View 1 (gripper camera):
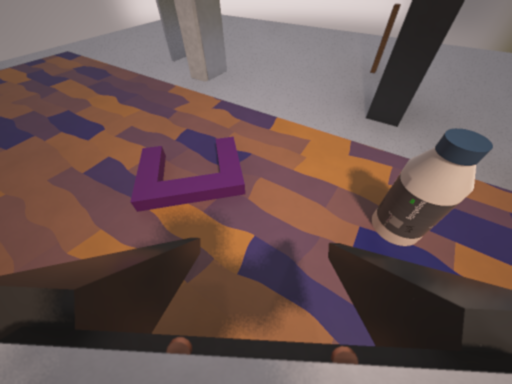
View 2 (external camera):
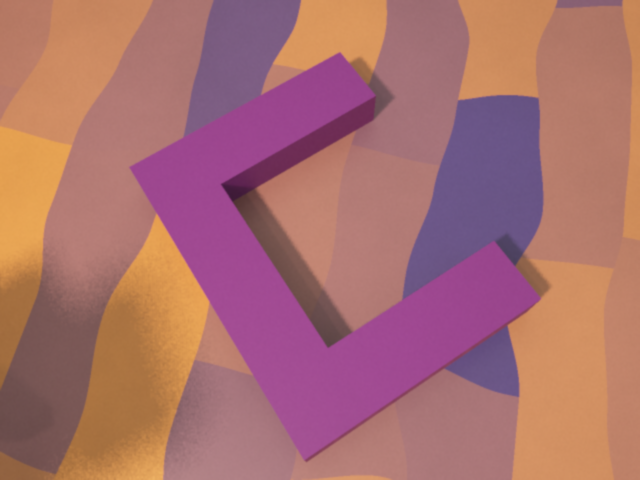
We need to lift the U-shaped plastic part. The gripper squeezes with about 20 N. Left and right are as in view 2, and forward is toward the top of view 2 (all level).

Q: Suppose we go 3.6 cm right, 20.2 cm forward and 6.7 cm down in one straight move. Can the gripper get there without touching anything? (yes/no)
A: no
